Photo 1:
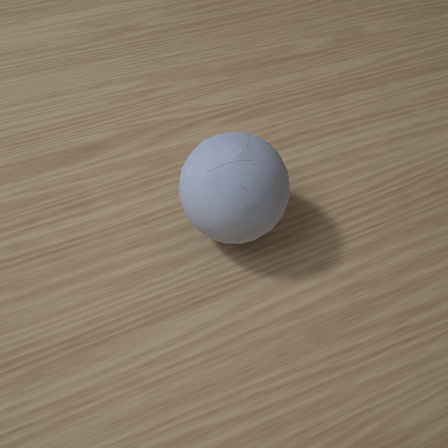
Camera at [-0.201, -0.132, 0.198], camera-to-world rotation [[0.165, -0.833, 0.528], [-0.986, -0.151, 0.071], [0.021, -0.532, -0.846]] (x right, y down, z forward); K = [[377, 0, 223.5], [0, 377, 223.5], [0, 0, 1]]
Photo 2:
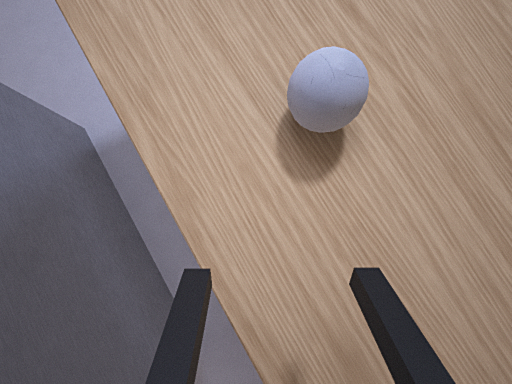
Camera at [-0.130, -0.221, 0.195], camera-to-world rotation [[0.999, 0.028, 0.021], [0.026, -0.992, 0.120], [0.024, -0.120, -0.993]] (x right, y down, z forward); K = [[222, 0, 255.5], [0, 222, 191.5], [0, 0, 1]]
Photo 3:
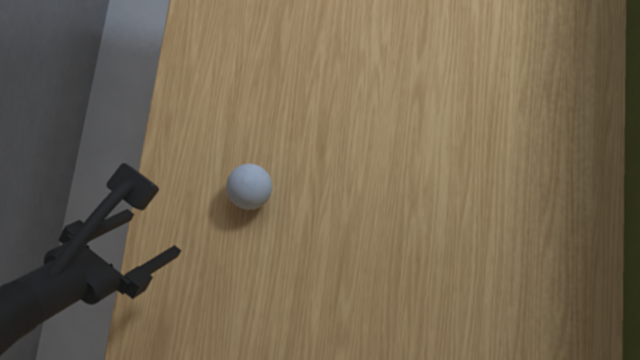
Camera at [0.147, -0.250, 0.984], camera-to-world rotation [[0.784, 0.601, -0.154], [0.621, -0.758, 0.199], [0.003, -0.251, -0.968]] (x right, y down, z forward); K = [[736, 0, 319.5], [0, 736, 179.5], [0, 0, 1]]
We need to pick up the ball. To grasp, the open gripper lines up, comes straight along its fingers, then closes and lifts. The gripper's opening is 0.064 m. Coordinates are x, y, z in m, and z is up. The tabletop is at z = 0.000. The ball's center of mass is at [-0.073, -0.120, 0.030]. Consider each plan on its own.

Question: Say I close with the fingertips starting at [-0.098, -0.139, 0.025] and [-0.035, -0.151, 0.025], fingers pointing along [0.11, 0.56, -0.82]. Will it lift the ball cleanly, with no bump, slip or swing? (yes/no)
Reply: no

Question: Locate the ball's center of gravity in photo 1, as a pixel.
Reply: [234, 188]

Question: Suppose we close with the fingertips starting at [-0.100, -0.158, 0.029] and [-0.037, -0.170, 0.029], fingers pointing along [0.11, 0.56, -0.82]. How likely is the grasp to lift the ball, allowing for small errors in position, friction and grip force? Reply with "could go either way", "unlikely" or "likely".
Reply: unlikely
